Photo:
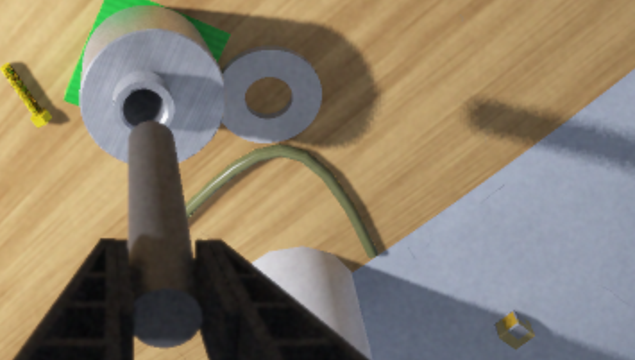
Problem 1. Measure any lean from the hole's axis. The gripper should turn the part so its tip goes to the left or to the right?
So the tip goes to the left.
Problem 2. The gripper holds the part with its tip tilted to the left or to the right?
The tip is tilted to the right.
